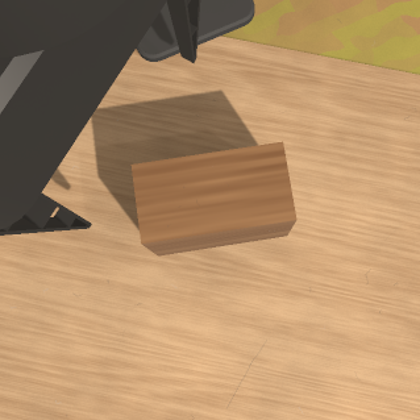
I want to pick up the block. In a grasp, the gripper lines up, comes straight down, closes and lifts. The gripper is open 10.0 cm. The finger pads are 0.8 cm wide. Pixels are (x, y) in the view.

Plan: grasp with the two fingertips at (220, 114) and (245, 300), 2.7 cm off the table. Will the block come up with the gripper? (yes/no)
yes
